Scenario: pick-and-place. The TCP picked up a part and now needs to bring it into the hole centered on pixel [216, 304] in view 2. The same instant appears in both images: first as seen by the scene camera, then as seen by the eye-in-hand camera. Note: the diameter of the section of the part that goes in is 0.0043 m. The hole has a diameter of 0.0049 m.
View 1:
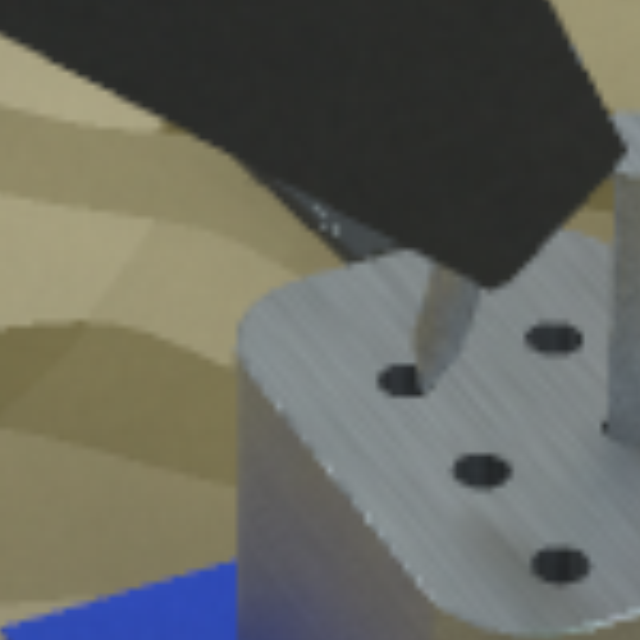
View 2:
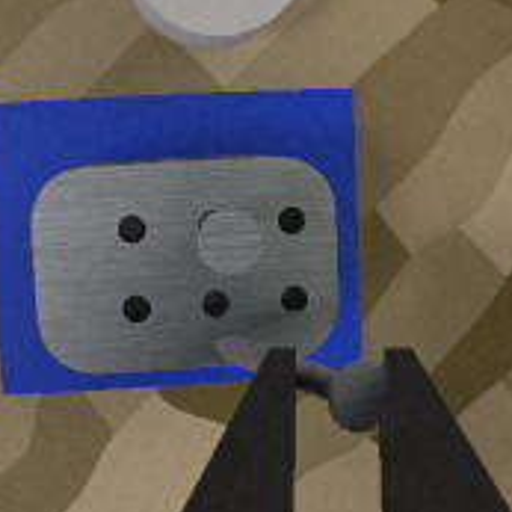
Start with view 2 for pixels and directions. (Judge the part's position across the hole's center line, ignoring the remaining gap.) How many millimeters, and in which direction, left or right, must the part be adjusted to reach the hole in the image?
1.0 mm, right
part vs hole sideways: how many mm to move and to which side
1.0 mm, right
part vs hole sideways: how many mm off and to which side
1.0 mm, left
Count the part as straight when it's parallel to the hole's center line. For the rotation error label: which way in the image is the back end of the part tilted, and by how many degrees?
Right, 21°
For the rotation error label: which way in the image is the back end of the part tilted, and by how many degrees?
Right, 21°
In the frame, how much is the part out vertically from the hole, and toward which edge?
4.8 mm, toward the bottom edge
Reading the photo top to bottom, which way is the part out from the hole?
Toward the bottom
